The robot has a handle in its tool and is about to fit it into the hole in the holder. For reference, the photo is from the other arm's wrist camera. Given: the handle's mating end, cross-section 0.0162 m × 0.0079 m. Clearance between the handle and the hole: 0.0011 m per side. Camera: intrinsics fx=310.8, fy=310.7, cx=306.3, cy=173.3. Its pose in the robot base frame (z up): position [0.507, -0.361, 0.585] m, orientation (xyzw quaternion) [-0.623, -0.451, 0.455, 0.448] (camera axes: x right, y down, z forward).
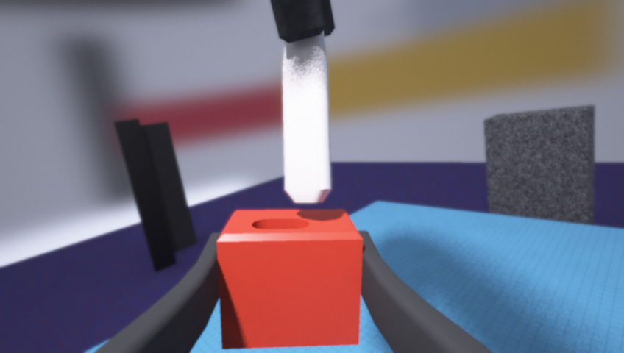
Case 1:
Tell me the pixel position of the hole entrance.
[280, 223]
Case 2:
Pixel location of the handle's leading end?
[308, 202]
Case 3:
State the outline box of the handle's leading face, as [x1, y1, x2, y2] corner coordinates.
[294, 202, 322, 202]
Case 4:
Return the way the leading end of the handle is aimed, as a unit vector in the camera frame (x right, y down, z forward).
[0.03, 1.00, -0.07]
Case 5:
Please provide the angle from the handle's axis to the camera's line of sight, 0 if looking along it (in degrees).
89°
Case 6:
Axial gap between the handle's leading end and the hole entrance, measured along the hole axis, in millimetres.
7 mm
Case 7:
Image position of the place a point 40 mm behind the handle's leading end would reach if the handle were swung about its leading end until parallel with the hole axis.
[308, 72]
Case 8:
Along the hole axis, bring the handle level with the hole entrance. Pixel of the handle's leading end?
[308, 222]
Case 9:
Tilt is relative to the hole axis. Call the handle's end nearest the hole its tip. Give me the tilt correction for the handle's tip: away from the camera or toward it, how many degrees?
Away from the camera, 14°
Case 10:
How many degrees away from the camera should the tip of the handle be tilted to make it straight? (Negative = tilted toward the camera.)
14°
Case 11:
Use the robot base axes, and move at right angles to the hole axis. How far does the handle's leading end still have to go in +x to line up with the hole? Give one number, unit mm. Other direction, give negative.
0
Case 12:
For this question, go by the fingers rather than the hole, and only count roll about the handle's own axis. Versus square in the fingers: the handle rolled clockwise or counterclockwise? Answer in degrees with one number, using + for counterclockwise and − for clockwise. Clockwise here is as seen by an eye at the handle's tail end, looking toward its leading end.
-17
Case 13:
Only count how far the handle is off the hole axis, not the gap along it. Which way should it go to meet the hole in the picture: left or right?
Left
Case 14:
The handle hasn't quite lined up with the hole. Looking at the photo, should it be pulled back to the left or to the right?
It should be pulled back to the left.
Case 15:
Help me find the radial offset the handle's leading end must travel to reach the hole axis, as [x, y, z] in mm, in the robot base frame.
[-0.2, -8.8, 1.5]
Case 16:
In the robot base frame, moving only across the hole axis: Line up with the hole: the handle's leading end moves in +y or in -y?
-y
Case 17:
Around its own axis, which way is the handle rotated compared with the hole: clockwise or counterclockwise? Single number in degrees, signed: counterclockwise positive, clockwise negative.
-35
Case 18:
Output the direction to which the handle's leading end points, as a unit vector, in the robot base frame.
[0.23, -0.18, -0.96]
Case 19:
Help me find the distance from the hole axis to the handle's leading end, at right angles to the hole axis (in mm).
9 mm
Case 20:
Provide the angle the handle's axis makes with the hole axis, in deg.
14°
